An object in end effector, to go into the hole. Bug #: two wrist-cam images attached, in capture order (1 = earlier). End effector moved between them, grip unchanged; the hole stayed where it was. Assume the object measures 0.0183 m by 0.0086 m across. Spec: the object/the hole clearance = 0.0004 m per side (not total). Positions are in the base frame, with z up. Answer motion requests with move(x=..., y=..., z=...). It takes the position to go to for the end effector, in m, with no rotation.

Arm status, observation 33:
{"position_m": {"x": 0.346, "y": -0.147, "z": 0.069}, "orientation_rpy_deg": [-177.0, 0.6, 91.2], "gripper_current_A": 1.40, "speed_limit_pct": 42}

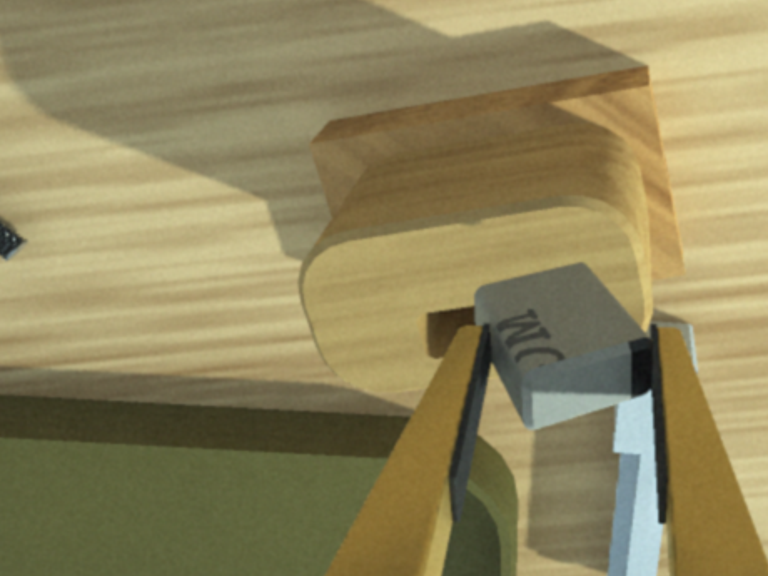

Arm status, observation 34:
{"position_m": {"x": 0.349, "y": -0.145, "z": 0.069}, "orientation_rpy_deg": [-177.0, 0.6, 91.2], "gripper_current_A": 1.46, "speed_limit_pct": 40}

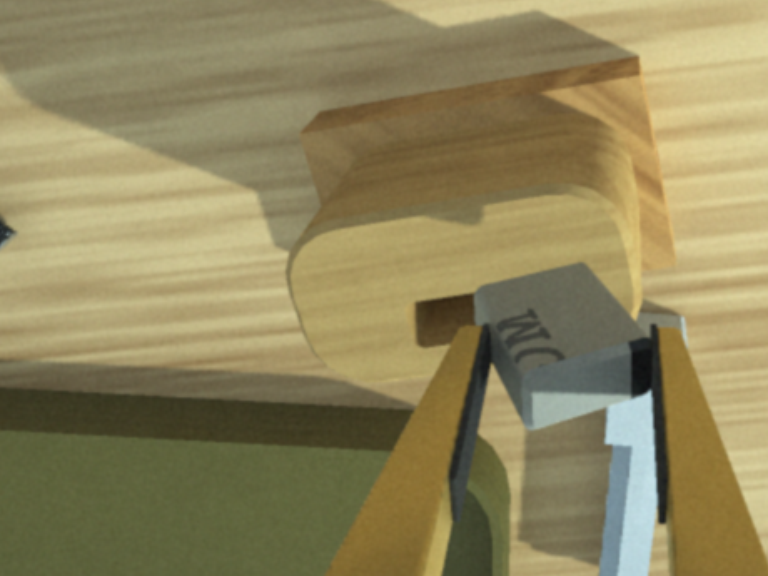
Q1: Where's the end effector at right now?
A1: {"x": 0.349, "y": -0.145, "z": 0.069}
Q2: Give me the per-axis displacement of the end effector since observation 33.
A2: {"x": 0.003, "y": 0.002, "z": 0.000}
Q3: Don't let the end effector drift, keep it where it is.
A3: move(x=0.349, y=-0.145, z=0.069)
